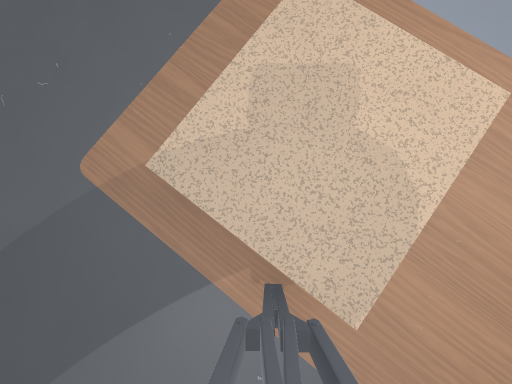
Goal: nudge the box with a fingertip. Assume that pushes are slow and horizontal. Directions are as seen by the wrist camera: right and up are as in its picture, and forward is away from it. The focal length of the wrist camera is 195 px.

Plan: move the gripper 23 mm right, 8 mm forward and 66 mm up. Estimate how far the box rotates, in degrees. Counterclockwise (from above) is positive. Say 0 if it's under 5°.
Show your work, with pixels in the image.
The push goes from [272, 291] to [298, 210].
In the image, it goes mostly up.
The center of mass is at [319, 140]. Projected to the push's height, it's at [316, 144].
The push's line passes through the center of mass.
Pushing up, through the center of mass, slides it with almost no turn.
Answer: 0

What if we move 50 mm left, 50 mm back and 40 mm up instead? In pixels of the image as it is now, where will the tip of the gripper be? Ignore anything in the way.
[192, 265]
